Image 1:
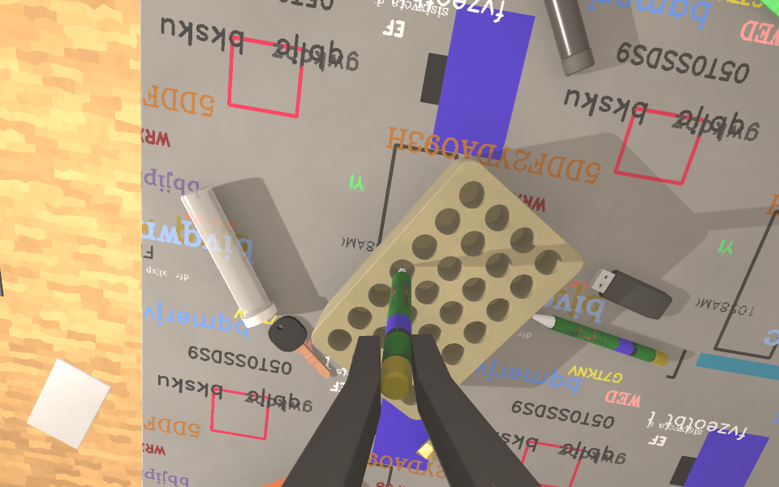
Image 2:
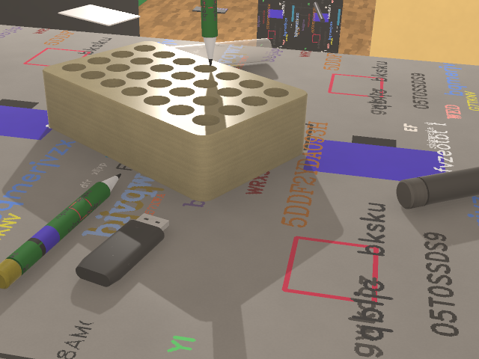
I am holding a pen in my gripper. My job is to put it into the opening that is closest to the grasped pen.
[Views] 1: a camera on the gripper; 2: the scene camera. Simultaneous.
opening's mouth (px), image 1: [402, 271]
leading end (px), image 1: [402, 267]
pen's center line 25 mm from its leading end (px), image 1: [401, 285]
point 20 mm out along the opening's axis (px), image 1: [402, 284]
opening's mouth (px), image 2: [205, 68]
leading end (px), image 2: [210, 65]
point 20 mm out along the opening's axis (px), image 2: [205, 36]
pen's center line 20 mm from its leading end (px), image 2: [209, 33]
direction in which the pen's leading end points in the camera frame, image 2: [0.01, 0.89, 0.45]
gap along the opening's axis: 1.8 mm
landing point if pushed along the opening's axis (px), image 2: [210, 68]
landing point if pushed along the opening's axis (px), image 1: [402, 266]

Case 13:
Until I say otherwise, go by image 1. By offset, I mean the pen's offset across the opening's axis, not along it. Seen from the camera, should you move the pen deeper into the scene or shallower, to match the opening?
Deeper

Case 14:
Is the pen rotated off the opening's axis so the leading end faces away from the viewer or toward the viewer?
toward

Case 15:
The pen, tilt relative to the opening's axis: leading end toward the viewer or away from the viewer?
toward
